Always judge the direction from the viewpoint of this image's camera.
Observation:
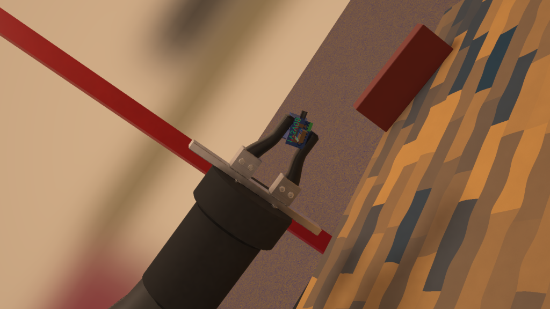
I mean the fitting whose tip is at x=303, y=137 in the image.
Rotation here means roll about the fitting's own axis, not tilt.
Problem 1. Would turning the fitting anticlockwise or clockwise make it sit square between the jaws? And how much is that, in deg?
clockwise, 15.9°

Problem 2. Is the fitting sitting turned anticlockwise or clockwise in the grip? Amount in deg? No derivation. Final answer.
anticlockwise, 15.9°
